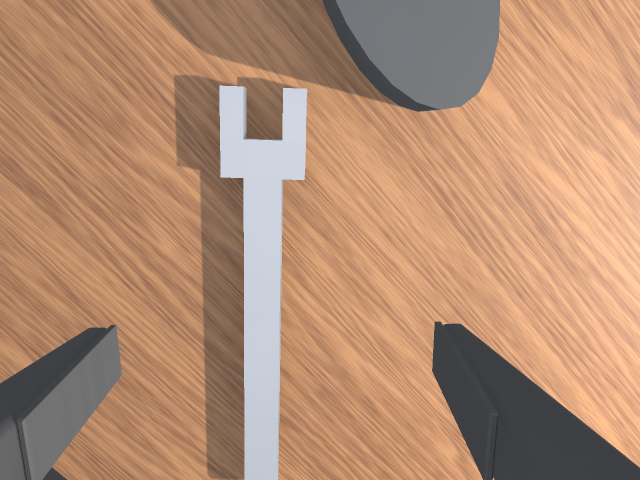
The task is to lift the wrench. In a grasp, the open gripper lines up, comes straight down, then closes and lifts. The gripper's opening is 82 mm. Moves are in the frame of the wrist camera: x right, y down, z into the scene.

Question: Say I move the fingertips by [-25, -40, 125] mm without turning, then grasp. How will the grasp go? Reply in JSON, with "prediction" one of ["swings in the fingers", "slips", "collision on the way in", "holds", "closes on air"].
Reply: {"prediction": "holds"}
